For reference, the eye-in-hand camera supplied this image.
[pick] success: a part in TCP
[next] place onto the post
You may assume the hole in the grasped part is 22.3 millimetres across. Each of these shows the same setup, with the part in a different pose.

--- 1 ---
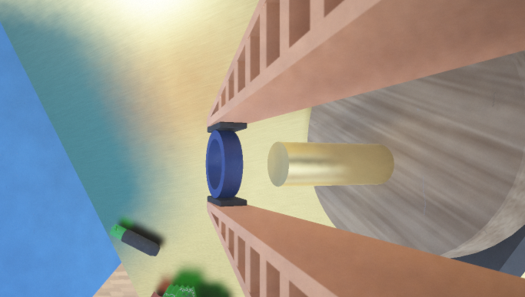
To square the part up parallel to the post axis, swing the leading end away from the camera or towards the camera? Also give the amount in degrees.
0 deg
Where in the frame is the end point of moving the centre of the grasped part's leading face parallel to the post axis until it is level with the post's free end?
[277, 164]

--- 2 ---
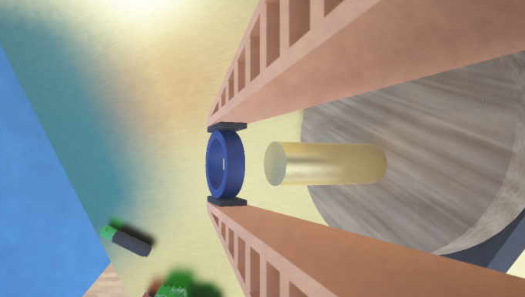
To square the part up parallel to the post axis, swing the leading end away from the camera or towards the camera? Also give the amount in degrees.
0 deg
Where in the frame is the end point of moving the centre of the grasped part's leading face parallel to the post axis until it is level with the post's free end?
[274, 164]

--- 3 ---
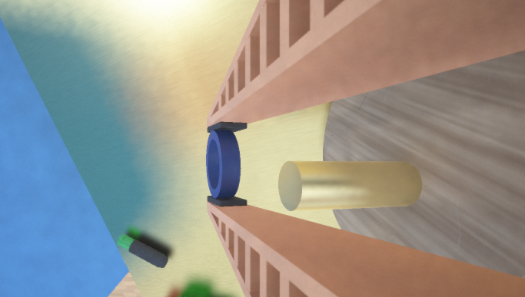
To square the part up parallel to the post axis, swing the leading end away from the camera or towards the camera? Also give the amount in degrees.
0 deg
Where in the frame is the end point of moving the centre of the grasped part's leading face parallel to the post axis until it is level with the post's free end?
[276, 163]

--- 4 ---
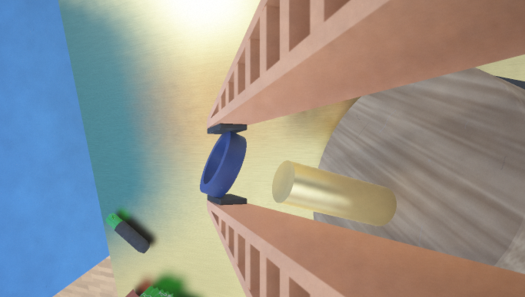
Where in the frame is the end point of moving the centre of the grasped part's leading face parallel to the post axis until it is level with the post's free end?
[286, 181]

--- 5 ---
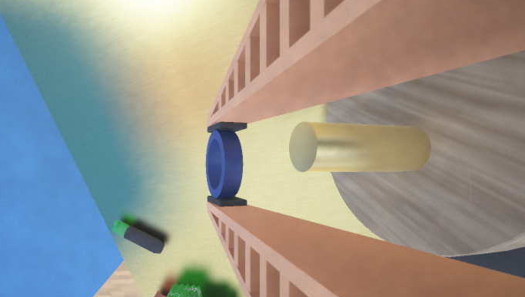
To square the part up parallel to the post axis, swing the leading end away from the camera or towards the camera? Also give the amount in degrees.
0 deg
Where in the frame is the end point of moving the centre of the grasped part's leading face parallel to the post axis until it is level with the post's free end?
[282, 164]

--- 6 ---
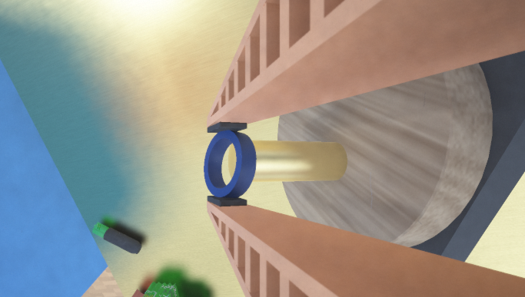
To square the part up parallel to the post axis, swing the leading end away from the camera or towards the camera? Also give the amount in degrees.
towards, 15 deg
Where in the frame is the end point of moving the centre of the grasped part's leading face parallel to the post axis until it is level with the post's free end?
[244, 165]

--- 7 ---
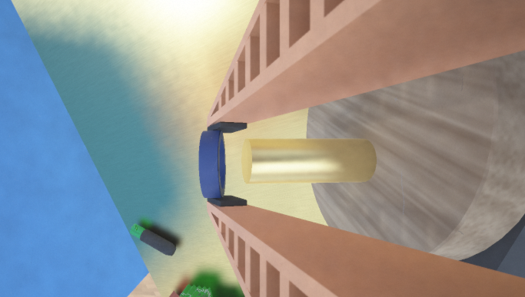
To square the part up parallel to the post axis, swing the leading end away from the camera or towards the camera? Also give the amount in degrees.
away, 15 deg
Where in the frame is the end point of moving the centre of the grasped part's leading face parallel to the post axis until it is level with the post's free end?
[248, 163]
